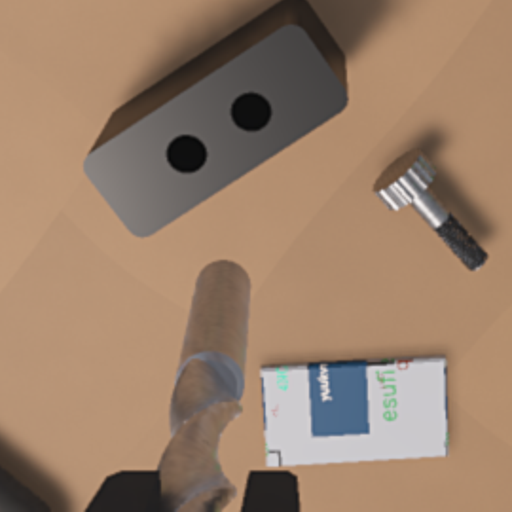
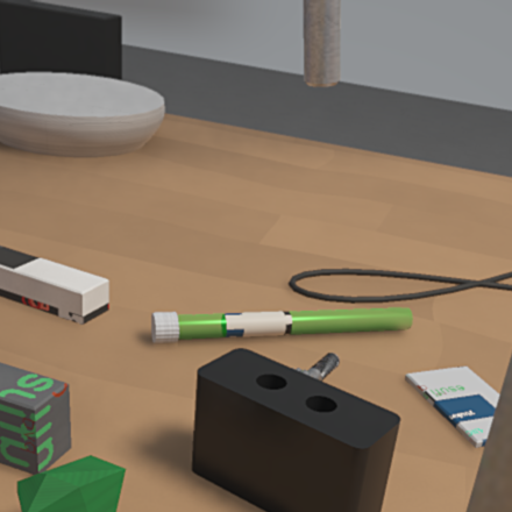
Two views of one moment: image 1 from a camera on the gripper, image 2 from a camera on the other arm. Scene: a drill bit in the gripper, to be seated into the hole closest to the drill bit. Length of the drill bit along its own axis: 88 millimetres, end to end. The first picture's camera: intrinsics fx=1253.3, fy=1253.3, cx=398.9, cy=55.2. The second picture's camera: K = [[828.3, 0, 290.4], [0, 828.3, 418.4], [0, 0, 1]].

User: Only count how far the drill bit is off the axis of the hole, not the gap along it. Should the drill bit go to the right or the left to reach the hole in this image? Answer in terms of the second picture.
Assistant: The left
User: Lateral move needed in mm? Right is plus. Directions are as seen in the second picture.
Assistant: -3.6 mm
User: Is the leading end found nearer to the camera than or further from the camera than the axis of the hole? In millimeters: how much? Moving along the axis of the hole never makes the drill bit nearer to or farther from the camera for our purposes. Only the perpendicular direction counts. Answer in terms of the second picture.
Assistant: 1.9 mm further
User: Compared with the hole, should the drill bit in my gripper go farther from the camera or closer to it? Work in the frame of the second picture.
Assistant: It should go closer to the camera.
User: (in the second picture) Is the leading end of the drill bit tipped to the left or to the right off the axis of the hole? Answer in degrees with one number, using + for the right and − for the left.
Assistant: 7
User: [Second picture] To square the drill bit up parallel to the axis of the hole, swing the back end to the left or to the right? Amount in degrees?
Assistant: 7° right
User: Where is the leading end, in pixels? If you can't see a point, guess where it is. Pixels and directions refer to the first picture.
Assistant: x=223, y=285
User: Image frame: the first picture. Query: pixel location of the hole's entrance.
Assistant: x=251, y=112
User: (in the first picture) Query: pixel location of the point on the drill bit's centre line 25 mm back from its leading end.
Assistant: x=215, y=344
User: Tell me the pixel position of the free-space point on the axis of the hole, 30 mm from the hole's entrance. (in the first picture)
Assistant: x=241, y=159
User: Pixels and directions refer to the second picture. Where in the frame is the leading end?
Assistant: x=321, y=83
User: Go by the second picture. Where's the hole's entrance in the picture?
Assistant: x=271, y=381
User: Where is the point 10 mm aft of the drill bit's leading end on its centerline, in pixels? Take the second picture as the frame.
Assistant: x=321, y=34
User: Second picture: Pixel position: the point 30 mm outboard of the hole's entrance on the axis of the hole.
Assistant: x=283, y=276
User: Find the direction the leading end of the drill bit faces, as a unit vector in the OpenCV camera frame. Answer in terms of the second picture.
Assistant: [0.02, 0.84, 0.54]
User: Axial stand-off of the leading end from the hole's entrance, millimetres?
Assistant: 75.2 mm
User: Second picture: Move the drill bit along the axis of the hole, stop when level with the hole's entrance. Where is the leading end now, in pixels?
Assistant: x=285, y=380
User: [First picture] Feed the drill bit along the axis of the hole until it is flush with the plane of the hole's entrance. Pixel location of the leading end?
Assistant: x=252, y=131
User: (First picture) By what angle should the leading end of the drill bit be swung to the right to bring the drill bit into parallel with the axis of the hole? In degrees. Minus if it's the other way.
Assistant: 1
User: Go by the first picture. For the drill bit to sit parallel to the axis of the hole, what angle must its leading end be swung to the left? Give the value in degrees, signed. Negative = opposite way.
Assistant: -1
